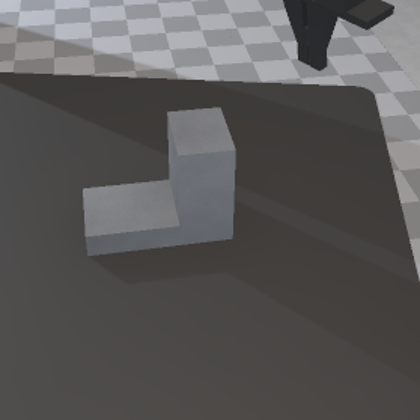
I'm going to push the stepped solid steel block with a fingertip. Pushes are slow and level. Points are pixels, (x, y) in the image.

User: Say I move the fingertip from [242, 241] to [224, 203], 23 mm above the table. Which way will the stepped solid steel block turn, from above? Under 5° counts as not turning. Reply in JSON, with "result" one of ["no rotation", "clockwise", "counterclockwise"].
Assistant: {"result": "counterclockwise"}

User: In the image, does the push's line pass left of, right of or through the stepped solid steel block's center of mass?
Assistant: Right of it

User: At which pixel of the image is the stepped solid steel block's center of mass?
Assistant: [180, 187]
